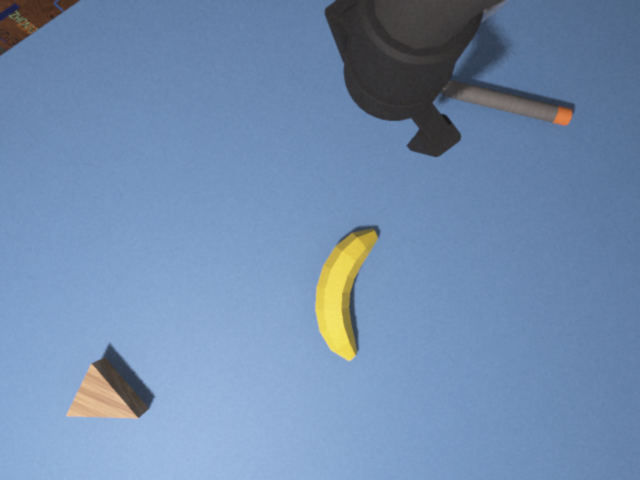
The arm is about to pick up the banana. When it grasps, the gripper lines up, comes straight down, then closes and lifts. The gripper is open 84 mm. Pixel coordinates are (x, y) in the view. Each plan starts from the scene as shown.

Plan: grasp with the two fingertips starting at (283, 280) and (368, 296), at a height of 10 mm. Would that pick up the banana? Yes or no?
Yes

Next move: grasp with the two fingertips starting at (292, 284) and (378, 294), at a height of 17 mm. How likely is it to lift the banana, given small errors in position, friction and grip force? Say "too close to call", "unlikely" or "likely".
too close to call

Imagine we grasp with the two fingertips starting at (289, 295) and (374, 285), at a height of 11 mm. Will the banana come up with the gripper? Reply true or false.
true

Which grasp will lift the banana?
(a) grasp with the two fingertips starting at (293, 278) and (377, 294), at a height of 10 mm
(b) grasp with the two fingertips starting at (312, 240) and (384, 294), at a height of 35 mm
(a)
